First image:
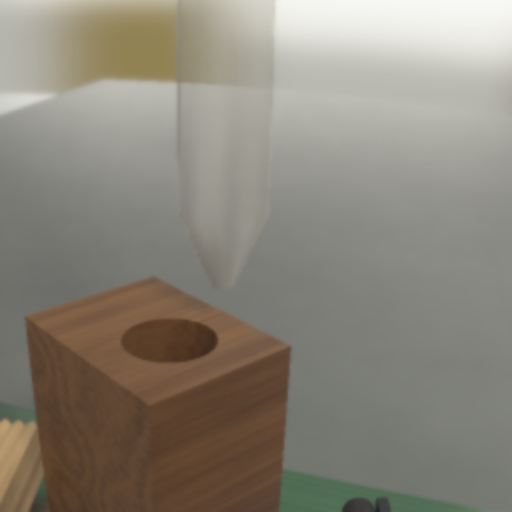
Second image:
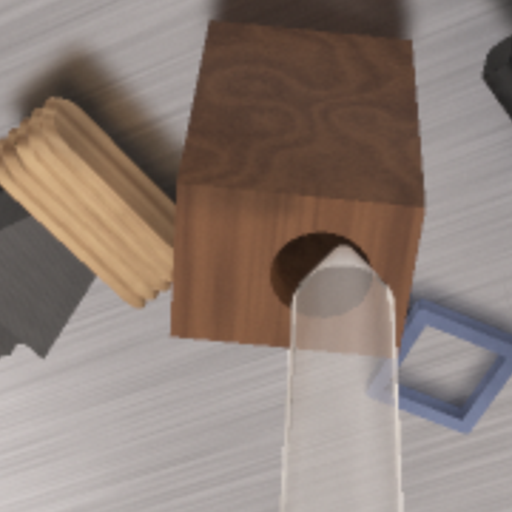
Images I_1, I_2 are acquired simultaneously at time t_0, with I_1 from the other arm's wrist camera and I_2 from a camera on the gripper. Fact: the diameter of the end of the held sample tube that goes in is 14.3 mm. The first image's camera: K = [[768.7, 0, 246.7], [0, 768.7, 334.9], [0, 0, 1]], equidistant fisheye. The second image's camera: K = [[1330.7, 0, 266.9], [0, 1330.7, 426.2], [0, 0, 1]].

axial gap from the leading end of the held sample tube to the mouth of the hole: 8 mm
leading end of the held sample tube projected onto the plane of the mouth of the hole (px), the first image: [221, 328]
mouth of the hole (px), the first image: [169, 339]
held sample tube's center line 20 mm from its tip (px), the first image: [224, 167]
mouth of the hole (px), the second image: [321, 276]
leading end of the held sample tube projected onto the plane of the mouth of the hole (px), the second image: [343, 227]
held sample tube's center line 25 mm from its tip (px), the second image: [342, 361]
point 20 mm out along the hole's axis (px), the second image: [318, 353]
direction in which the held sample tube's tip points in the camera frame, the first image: [-0.02, 0.89, 0.46]
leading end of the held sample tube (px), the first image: [222, 285]
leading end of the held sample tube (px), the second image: [343, 256]
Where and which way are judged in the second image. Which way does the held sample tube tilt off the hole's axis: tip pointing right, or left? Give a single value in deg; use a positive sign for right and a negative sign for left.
0
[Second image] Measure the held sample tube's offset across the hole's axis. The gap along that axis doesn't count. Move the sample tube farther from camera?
Yes
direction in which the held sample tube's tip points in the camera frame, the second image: [0.05, -0.66, 0.75]
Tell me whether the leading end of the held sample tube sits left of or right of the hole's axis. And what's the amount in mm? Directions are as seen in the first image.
9 mm right
